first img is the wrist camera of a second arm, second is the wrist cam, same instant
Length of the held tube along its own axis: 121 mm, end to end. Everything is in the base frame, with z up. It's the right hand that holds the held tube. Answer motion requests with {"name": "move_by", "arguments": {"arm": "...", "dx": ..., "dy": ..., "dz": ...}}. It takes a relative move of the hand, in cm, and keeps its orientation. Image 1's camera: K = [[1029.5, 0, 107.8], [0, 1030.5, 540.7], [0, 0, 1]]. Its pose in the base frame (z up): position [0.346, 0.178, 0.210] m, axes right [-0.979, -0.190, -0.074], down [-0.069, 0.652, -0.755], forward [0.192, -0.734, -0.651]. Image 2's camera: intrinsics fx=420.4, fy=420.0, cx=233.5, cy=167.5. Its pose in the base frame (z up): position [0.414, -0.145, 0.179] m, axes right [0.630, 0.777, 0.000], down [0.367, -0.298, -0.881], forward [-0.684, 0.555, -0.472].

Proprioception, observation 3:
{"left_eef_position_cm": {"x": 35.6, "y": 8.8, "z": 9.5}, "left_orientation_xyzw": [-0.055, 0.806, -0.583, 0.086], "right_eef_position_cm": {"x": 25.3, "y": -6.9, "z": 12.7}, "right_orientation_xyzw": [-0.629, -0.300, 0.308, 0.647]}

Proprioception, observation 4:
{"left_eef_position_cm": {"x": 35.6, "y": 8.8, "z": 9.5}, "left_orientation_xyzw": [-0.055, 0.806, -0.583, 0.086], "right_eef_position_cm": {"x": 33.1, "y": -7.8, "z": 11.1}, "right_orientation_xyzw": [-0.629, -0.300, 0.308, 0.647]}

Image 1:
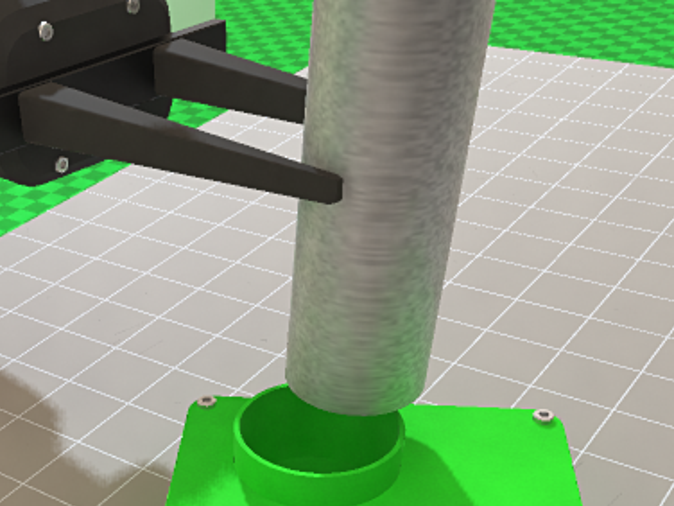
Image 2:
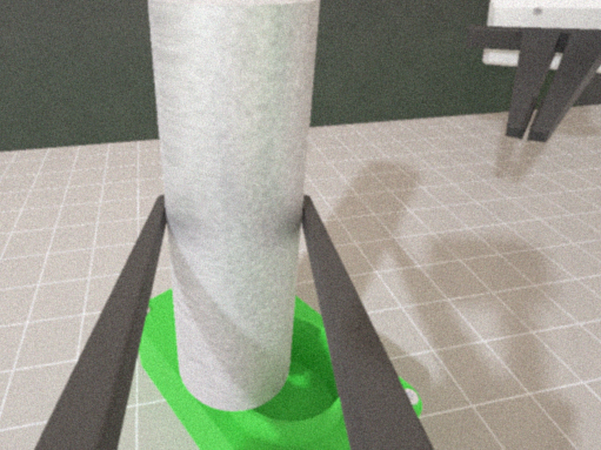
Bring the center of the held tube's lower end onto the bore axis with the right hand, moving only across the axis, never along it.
{"name": "move_by", "arguments": {"arm": "right", "dx": 0.9, "dy": 1.7, "dz": 0.0}}
